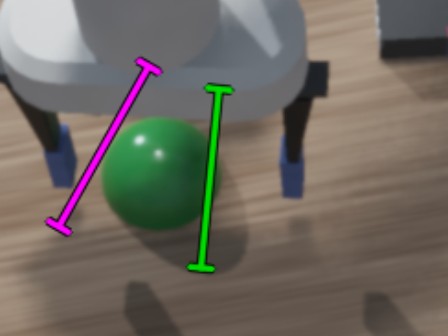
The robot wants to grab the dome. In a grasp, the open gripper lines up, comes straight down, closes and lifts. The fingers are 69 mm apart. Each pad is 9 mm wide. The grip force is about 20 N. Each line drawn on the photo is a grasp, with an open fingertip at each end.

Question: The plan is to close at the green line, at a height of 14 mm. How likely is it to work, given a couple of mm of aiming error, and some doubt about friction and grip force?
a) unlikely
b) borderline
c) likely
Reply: a
